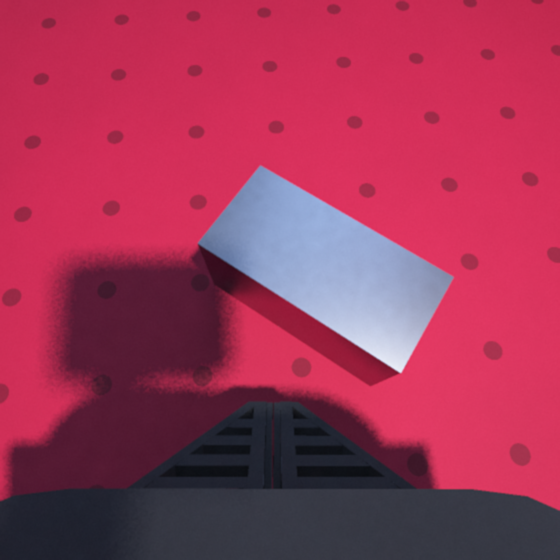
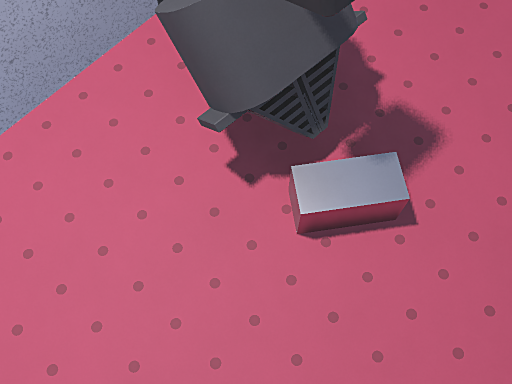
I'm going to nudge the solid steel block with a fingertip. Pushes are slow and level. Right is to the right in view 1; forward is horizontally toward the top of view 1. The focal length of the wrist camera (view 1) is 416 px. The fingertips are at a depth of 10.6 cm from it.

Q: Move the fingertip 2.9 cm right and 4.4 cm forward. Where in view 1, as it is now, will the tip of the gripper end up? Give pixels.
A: [372, 263]

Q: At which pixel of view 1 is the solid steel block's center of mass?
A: [318, 281]

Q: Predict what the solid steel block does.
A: It slides, and turns counterclockwise by about 50° (seen from above).
